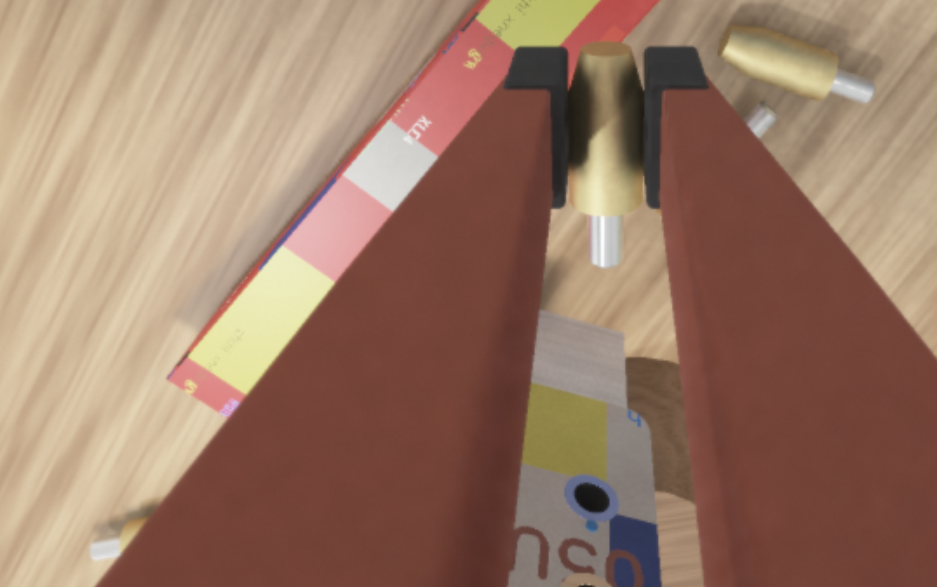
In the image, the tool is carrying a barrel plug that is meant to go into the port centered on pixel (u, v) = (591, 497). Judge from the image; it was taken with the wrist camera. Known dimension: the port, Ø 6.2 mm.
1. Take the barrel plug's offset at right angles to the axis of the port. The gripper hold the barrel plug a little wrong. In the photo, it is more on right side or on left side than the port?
Left side
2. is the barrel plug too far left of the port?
yes
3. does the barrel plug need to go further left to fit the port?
no
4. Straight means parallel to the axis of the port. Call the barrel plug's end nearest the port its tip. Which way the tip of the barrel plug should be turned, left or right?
It should be turned to the left.
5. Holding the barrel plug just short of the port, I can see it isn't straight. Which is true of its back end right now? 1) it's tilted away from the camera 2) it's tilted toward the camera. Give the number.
2
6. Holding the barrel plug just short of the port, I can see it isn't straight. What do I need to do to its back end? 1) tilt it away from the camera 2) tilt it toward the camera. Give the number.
1
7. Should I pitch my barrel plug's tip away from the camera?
No.
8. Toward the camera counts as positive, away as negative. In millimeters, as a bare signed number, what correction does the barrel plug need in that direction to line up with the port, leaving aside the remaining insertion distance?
3.7
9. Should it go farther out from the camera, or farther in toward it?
Farther in toward the camera, 3.7 mm.
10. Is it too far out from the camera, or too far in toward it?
Too far out from the camera, 3.7 mm.
